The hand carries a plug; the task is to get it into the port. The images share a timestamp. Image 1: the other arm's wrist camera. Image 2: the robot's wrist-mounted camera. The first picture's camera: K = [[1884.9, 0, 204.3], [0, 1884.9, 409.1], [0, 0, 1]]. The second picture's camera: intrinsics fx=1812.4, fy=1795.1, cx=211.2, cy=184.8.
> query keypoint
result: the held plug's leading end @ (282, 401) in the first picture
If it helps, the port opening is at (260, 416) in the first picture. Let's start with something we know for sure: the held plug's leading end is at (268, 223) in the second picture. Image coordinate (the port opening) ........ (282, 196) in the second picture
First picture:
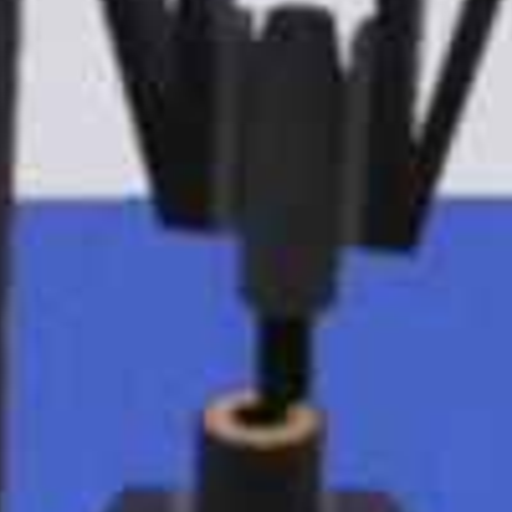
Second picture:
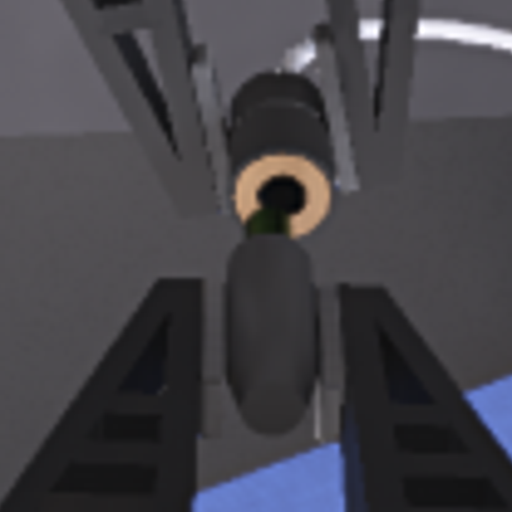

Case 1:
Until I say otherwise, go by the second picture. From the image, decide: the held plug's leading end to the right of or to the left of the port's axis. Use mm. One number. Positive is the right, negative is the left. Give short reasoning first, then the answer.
Tip at (268, 223), port at (282, 196)
Gap along the axis ≈ 0.2 mm
Pushed straight in, it lands at (268, 223)
Its miss has a component of 14.9 px to the left
Scale that way ≈ 8.76 px/mm
Offset = 14.9 / 8.76 = 1.7 mm
=> -1.7
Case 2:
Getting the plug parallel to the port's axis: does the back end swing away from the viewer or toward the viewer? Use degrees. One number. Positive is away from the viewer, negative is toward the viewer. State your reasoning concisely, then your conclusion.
Tip at (268, 223)
30 mm back along its center line: (271, 364)
If it were straight, that would be at (271, 364)
The difference has a component of 0.0 px toward the viewer
At about 8.4 px/mm, that's 0.0 / 8.4 = 0.0 mm
Its back end leans asin(0.0 / 30) = 0° that way
=> 0
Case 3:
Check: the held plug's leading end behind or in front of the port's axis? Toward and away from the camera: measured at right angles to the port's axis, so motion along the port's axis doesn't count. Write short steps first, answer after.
The second picture: tip at (268, 223), port at (282, 196)
The first picture: tip at (282, 401), port at (260, 416)
Let g be the gap along the axis, d the offset away from the second picture's camera, and s the offset to the right in the second picture
s ≈ -1.7 mm
In the second picture it looks 3.1 mm out along the axis: 0.46 g + 0.89 d + 0.01 s = 3.1
In the first picture it looks 1.6 mm out along the axis: 0.89 g + 0.45 d + 0.05 s = 1.6
Solving: g = 0.2 mm, d = 3.4 mm
=> behind
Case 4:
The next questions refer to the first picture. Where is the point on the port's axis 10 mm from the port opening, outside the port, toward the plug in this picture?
(264, 321)
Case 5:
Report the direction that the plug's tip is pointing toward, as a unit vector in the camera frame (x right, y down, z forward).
[-0.02, 0.89, 0.45]
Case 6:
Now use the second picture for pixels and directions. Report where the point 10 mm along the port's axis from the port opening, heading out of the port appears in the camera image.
(283, 238)
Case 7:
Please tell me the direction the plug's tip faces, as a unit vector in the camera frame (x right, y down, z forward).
[0.02, -0.45, 0.89]
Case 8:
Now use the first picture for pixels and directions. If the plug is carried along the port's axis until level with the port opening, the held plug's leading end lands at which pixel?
(282, 402)
